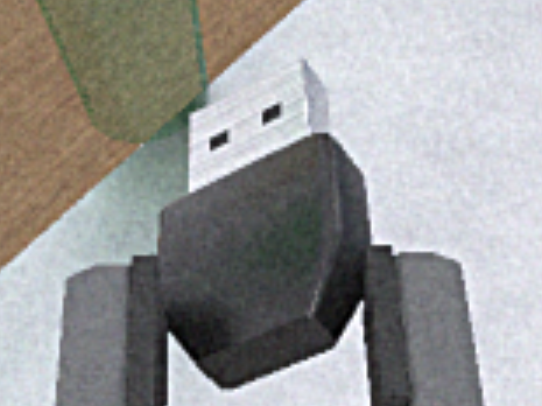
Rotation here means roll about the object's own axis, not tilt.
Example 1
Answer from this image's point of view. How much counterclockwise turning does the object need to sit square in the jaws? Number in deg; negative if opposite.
-31
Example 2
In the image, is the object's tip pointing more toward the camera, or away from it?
away
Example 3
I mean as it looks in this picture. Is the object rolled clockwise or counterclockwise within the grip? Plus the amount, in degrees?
31° counterclockwise
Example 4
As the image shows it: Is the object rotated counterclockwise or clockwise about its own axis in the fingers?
counterclockwise
